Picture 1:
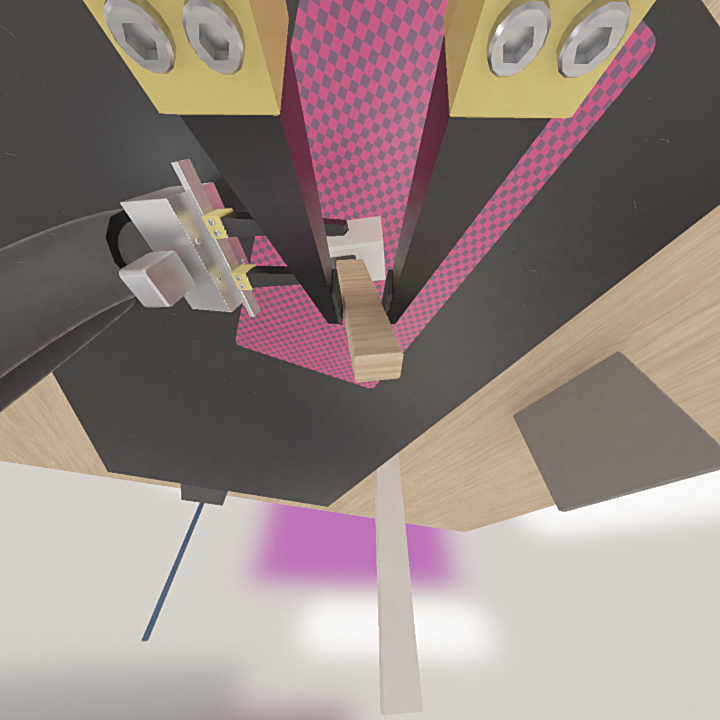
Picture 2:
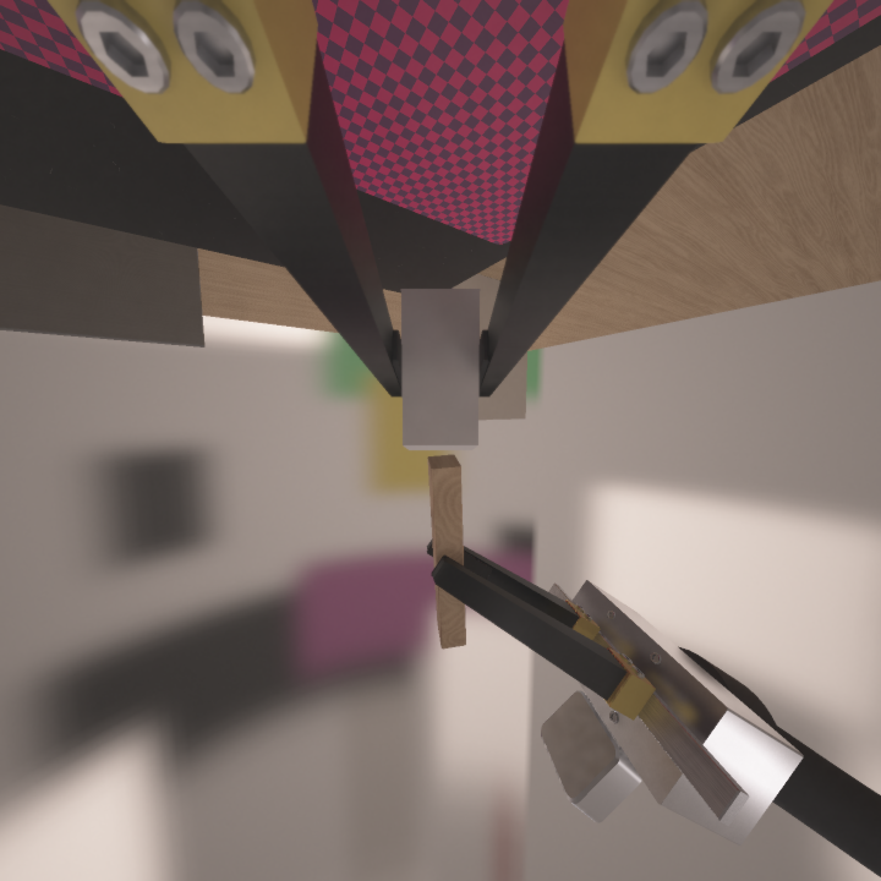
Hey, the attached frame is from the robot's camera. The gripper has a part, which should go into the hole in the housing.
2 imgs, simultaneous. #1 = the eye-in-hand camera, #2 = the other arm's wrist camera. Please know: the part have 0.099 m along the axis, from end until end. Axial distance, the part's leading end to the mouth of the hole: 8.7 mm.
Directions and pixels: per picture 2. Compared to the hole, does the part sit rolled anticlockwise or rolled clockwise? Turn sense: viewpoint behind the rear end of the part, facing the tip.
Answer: clockwise

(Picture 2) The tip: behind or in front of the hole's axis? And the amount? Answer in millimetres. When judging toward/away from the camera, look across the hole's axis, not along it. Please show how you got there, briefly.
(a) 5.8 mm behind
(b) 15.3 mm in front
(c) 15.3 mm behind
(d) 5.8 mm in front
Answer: Picture 2: tip at [443, 461], hole at [440, 443]
Picture 1: tip at [350, 269], hole at [343, 267]
Let g be the gap along the axis, d the offset away from picture 2's camera, and s the offset to the right in picture 2
s ≈ 1.5 mm
In picture 2 it looks 8.1 mm out along the axis: 0.99 g - 0.1 d = 8.1
In picture 1 it looks 5.0 mm across the axis (right is positive): 0.95 d - 0.33 s = 5.0
Solving: g = 8.8 mm, d = 5.8 mm
=> a

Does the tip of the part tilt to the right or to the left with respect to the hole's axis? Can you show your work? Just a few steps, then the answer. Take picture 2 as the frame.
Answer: Tip at [443, 461]
50 mm back along its center line: [447, 555]
If it were straight, that would be at [443, 564]
The difference has a component of 4.5 px to the right
At about 2.03 px/mm, that's 4.5 / 2.03 = 2.2 mm
Its rear end leans asin(2.2 / 50) = 3° that way, so its tip points to the left
=> left

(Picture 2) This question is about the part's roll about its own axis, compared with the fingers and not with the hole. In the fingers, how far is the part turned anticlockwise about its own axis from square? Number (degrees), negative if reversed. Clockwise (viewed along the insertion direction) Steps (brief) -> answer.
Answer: Across its tip, its midline runs from [429, 462] to [457, 460]
Square in the fingers, that would run from [429, 462] to [457, 460]
So it's rolled about 0°
=> 0

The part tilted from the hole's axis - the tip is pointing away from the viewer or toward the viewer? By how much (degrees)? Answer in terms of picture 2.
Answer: toward, 10°

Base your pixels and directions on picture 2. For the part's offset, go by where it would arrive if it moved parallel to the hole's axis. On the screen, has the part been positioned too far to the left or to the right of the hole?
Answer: It has been positioned too far to the right.
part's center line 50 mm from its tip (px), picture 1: [360, 305]
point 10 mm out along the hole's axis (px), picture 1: [342, 273]
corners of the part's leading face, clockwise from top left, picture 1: [336, 260], [363, 259], [363, 278], [337, 280]
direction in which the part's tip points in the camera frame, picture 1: [-0.14, -0.65, 0.75]
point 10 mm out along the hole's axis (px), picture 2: [440, 466]
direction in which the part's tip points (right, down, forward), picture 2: [-0.05, -0.96, -0.26]
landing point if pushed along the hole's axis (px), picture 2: [443, 442]
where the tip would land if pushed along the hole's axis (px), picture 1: [350, 264]
